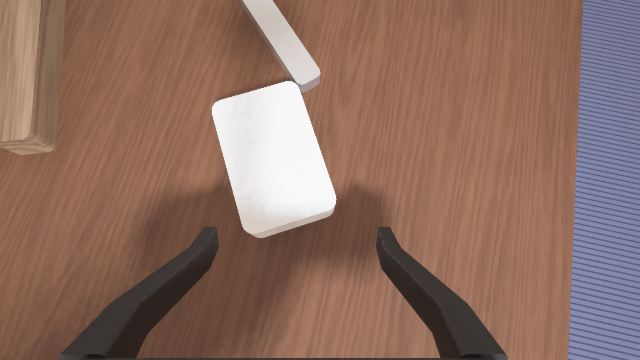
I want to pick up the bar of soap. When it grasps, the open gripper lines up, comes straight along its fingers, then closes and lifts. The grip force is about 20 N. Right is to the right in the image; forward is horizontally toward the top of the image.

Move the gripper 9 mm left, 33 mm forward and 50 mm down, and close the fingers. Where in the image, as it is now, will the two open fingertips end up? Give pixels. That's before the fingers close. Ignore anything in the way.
(228, 193) and (348, 194)

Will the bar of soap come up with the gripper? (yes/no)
yes
